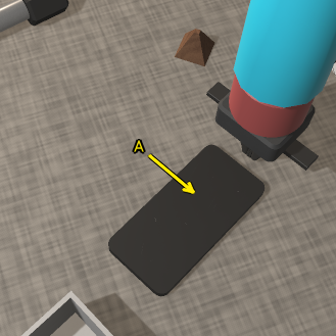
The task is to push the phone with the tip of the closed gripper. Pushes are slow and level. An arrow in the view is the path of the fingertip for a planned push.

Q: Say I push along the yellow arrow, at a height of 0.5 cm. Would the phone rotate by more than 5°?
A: Yes.
